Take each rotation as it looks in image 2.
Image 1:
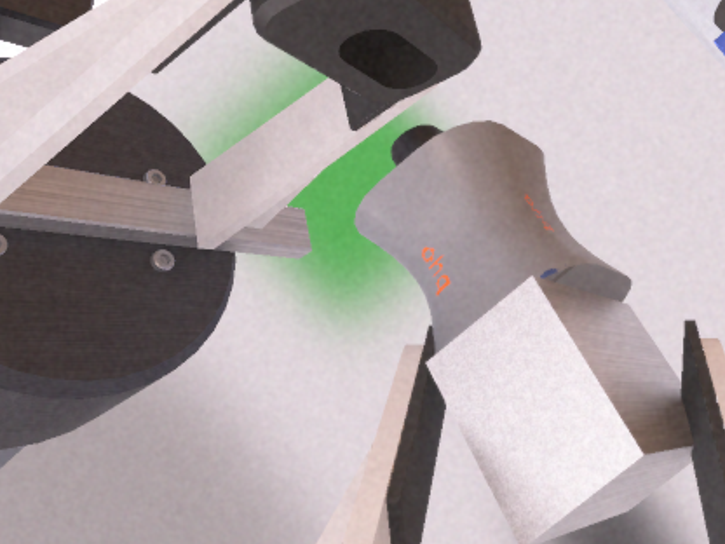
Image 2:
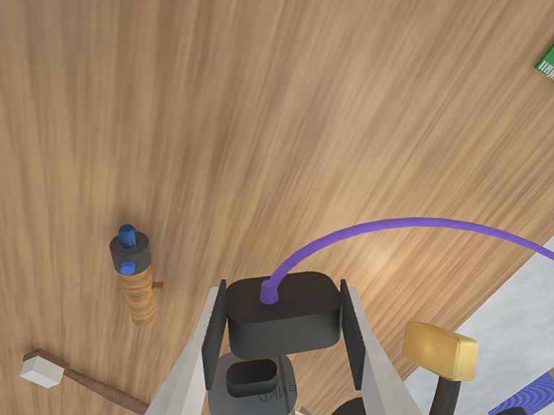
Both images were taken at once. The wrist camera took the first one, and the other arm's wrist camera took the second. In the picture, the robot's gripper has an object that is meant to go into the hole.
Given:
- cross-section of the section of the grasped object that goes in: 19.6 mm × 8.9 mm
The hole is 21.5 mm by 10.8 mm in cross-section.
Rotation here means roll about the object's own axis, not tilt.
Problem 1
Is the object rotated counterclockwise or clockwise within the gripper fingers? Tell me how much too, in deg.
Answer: Clockwise, 28°
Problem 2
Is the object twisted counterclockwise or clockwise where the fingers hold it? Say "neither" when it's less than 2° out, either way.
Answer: Clockwise
